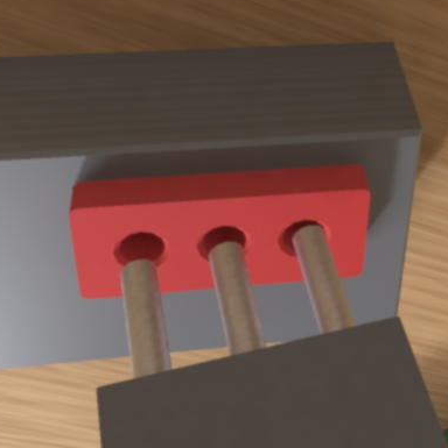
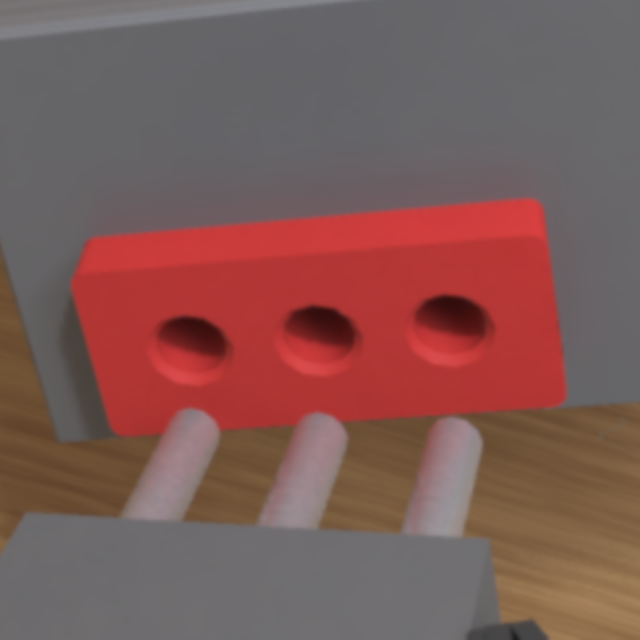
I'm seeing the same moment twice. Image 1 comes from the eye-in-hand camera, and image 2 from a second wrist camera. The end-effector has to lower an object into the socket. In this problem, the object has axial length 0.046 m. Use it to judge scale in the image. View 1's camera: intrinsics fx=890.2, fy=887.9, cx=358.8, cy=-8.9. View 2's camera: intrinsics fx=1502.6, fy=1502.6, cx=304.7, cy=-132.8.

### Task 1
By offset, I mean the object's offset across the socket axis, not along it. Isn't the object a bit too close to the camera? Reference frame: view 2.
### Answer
No
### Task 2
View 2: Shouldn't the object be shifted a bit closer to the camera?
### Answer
Yes
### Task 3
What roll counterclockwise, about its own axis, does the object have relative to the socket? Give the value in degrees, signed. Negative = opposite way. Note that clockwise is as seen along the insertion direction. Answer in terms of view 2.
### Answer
0.1
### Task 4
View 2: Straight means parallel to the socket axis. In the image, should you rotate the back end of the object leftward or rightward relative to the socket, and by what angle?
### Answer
Rightward, 10.0°
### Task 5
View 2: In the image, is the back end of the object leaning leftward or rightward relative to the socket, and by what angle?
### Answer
Leftward, 10.0°
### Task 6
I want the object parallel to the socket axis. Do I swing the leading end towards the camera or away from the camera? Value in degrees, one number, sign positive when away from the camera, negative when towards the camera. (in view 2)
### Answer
-4.0
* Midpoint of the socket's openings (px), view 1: (224, 244)
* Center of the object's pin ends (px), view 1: (225, 252)
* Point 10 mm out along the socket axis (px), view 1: (226, 299)
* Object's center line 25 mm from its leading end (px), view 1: (265, 424)
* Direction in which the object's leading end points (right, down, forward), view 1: [-0.30, -0.61, 0.73]
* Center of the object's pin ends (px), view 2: (321, 435)
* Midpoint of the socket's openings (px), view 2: (318, 340)
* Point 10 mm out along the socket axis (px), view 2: (308, 420)
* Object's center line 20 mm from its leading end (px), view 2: (256, 605)
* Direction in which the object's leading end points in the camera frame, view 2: [0.26, -0.30, 0.92]
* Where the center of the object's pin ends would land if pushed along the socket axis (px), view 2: (327, 386)
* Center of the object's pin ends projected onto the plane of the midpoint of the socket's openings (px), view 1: (224, 219)
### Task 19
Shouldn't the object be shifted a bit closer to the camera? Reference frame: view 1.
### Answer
No
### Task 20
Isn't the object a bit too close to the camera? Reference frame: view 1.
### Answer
Yes
